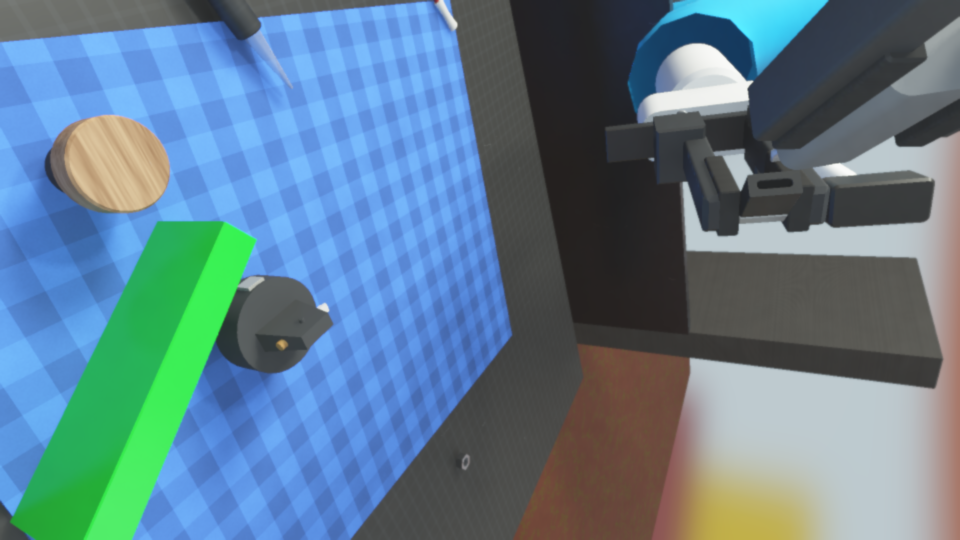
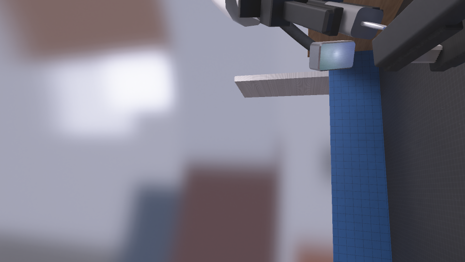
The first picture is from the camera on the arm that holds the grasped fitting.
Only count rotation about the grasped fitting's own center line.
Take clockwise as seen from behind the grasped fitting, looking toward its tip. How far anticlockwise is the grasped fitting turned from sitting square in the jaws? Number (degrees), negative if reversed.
8
